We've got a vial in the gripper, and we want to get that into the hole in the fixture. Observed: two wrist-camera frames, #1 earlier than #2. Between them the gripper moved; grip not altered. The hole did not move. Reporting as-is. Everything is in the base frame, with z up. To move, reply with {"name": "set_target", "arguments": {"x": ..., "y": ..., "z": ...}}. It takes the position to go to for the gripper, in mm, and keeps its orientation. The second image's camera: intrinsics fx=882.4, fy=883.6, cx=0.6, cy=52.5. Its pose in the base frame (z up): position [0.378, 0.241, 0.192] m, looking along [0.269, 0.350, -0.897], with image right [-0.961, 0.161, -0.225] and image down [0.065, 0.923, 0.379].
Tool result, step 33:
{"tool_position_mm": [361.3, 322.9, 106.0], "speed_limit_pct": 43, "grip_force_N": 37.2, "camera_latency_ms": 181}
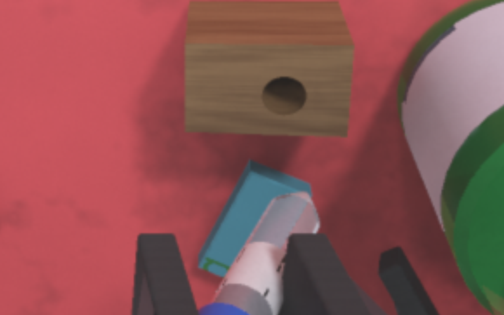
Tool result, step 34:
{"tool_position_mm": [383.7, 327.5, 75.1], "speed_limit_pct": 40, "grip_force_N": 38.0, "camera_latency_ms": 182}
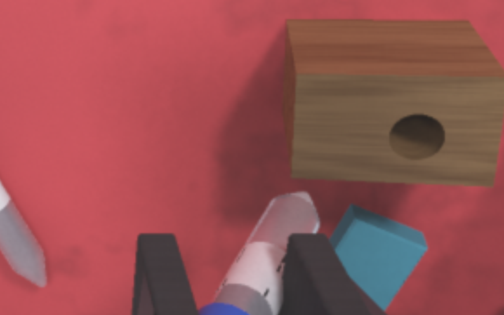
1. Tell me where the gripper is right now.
[383.7, 327.5, 75.1]
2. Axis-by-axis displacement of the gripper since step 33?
[22.4, 4.6, -30.9]
